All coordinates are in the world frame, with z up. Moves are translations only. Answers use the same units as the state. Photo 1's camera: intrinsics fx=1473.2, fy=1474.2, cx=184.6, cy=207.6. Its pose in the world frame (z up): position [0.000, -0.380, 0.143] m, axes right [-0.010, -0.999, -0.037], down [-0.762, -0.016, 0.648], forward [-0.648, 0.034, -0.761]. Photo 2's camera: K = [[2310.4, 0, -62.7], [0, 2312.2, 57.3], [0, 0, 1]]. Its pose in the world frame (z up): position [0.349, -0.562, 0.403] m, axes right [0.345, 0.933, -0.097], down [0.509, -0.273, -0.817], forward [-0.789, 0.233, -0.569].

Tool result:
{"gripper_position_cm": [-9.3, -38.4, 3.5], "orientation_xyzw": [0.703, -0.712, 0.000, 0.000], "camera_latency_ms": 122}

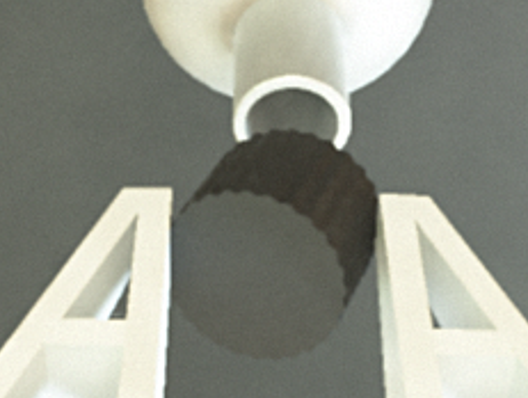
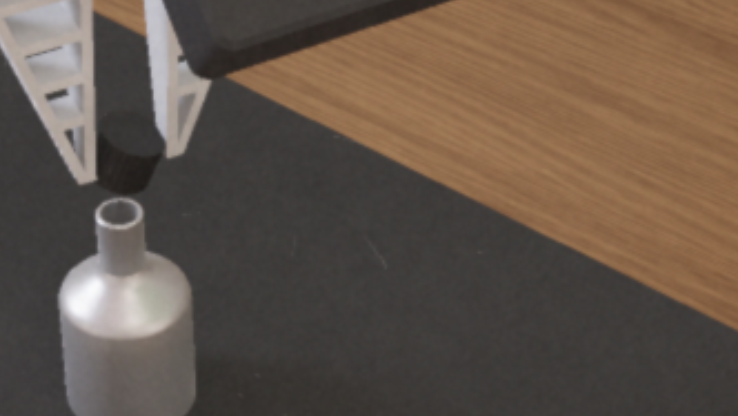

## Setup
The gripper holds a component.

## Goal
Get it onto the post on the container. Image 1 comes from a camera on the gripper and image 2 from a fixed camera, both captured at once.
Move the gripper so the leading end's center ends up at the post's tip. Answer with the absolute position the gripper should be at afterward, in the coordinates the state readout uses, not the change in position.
[-9.3, -38.4, 2.1]

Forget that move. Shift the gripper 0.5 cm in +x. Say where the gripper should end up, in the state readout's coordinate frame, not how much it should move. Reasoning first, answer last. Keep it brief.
Now at [-9.3, -38.4, 3.5]
Move by [0.5, 0.0, 0.0]
x: -9.3 + 0.5 = -8.8
y: -38.4 + 0.0 = -38.4
z: 3.5 + 0.0 = 3.5
So: [-8.8, -38.4, 3.5]

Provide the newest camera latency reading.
122 ms
